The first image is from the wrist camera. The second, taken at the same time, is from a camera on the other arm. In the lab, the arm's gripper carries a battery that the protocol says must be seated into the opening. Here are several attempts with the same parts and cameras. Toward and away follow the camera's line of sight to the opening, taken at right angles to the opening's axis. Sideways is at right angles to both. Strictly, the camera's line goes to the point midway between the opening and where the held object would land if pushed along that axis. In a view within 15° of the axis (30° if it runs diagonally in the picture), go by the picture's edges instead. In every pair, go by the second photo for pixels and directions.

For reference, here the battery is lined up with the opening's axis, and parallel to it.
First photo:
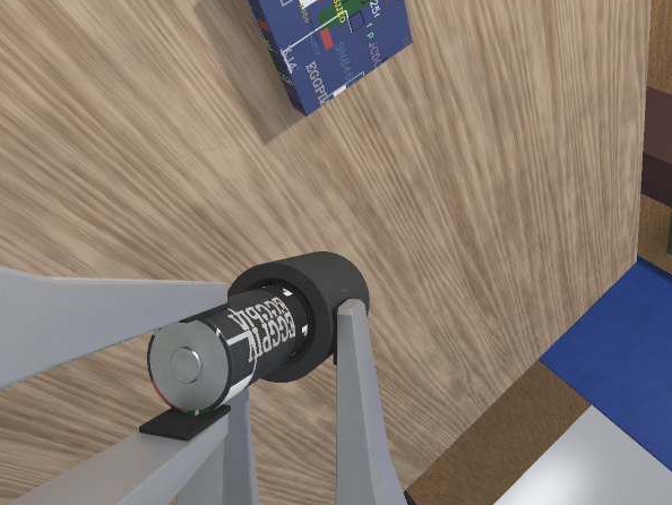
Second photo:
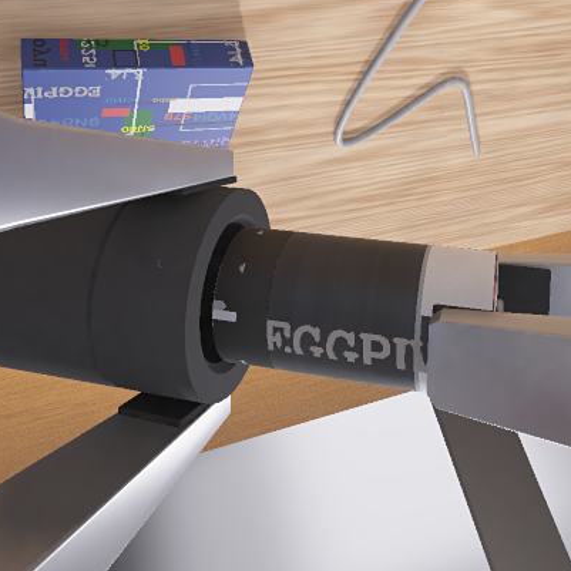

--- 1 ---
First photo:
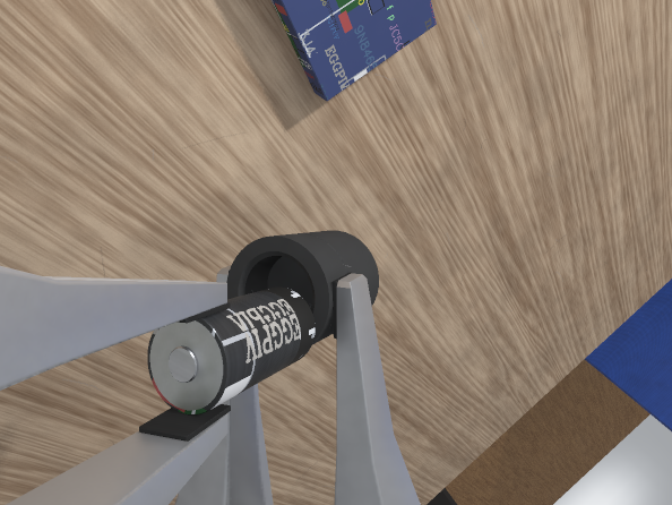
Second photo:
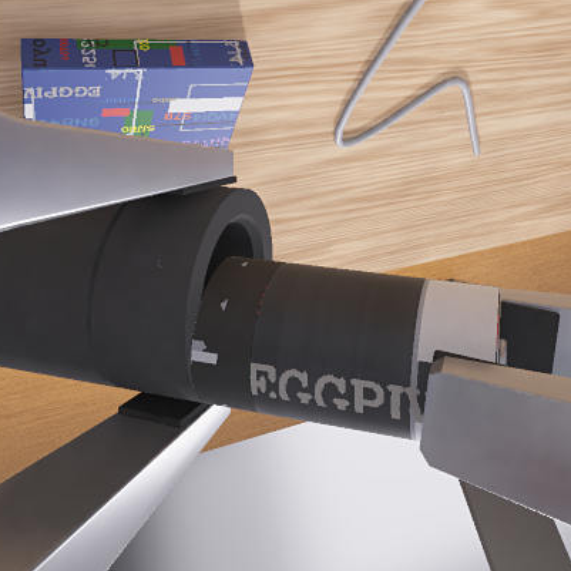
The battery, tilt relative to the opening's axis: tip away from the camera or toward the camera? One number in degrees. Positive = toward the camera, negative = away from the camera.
0
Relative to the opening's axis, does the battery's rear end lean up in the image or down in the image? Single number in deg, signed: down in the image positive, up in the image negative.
0
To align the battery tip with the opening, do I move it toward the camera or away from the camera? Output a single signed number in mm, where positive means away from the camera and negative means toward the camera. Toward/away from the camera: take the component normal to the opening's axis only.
7.5
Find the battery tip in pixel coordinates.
(222, 327)

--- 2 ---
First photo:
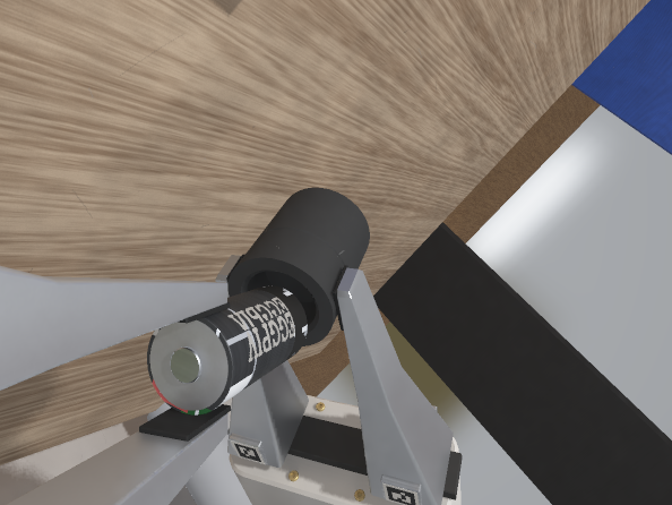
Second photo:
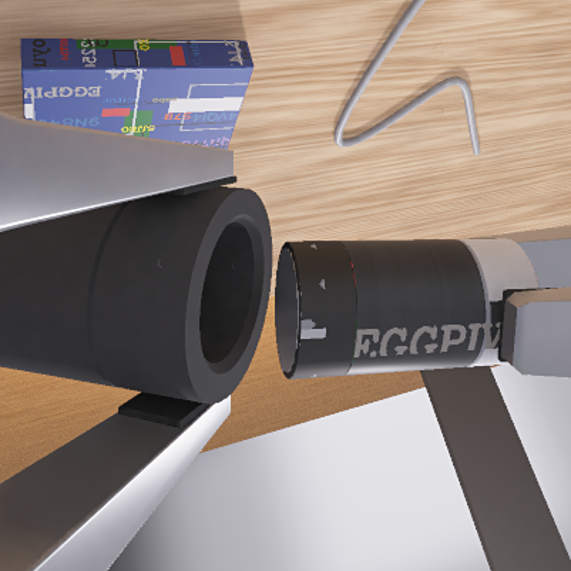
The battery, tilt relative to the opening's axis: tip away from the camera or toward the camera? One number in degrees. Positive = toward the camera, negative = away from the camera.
29
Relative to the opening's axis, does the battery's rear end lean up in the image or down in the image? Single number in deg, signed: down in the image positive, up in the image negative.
-9
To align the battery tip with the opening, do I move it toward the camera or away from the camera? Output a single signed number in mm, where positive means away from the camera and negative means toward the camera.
-1.5
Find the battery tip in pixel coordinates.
(285, 308)

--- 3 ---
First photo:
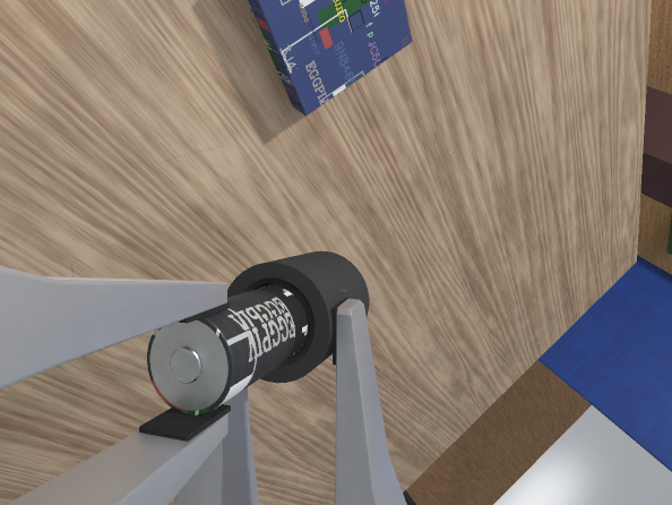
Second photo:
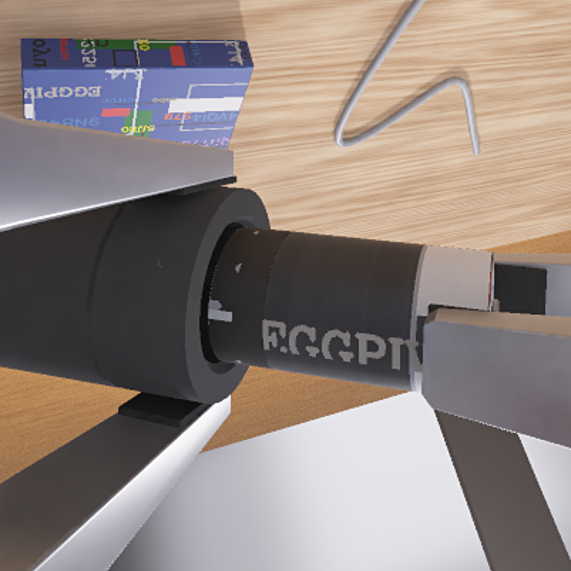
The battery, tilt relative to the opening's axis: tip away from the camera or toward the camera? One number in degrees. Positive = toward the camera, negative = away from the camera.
0
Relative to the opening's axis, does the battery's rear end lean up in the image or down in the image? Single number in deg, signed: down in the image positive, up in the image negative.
0
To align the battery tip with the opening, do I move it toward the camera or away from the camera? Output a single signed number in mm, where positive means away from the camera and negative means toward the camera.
0.2
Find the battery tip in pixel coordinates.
(235, 292)

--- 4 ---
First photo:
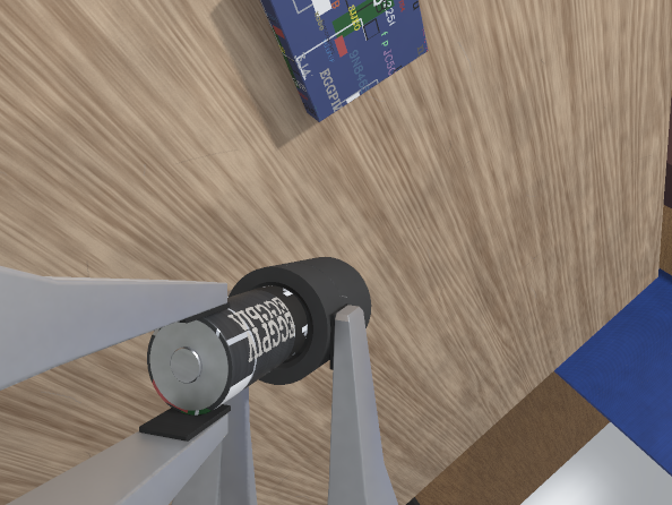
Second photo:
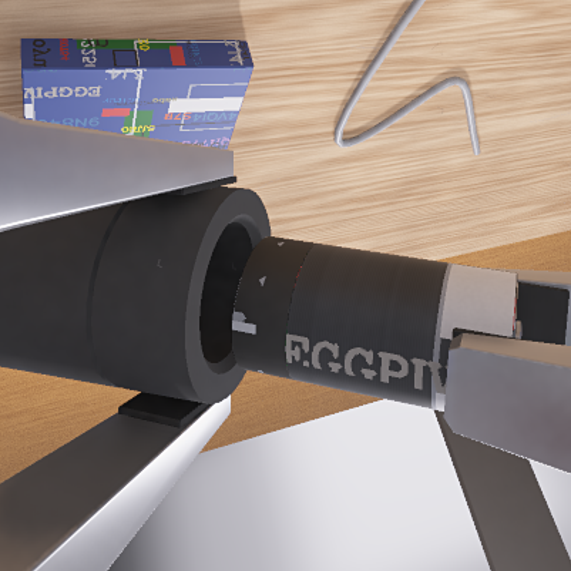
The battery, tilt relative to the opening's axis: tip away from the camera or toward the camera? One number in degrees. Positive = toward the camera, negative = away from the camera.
0
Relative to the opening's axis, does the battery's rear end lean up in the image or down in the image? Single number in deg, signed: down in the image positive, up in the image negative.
2
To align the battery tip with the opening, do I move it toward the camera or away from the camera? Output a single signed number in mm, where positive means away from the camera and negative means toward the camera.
-2.5
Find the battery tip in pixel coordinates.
(258, 300)

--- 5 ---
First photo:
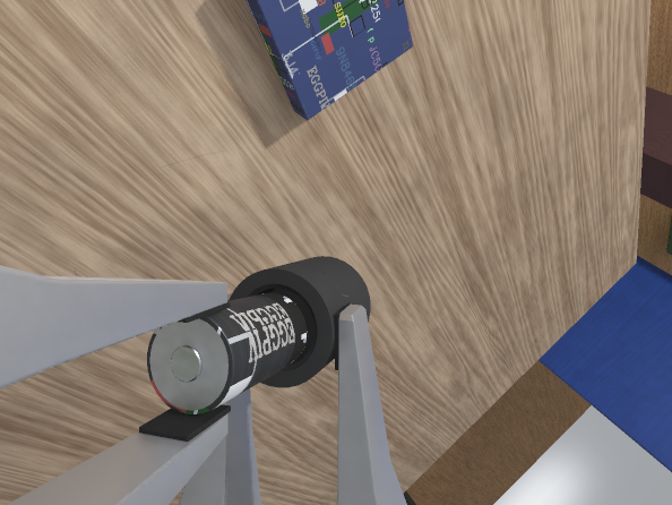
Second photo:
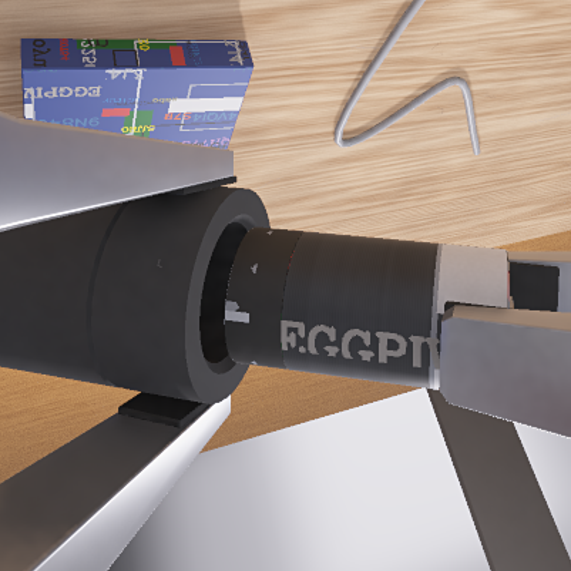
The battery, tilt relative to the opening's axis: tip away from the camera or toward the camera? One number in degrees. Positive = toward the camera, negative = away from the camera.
3
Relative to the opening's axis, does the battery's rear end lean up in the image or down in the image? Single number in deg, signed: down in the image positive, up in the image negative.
-1
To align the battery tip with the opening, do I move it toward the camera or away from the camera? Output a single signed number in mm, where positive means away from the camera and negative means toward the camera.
0.4
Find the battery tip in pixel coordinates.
(247, 292)
